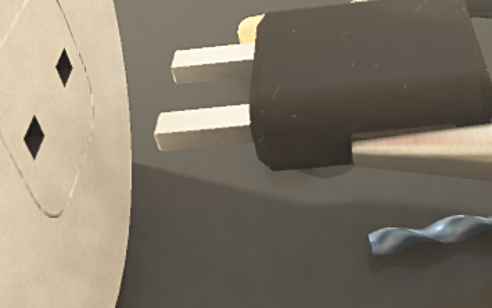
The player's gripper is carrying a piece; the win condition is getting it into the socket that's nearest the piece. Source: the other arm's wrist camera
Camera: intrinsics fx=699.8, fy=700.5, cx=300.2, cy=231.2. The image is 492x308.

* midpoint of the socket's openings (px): [50, 100]
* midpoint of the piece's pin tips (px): [166, 98]
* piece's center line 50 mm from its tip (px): [425, 71]
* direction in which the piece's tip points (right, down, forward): [-0.99, 0.08, 0.09]
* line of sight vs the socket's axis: 67°
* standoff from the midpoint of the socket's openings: 19.4 mm
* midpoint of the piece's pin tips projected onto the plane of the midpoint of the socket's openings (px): [70, 108]
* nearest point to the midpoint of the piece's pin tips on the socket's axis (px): [153, 89]
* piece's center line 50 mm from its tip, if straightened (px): [425, 71]

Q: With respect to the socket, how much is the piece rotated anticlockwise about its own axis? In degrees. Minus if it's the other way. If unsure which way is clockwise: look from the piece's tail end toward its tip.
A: -1

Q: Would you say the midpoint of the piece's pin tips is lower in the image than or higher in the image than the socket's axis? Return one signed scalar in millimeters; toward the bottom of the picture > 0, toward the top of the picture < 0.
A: +1.8

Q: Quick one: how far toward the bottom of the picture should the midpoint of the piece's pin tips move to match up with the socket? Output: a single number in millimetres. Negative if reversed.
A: -1.8

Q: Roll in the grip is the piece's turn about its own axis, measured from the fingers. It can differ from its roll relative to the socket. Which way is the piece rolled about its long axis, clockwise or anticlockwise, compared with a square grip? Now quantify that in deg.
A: clockwise, 4°

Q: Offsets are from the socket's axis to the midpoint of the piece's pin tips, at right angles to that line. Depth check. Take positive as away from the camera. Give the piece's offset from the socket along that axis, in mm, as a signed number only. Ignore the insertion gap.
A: +8.8

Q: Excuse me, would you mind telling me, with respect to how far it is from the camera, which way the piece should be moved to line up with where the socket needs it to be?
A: Nearer the camera
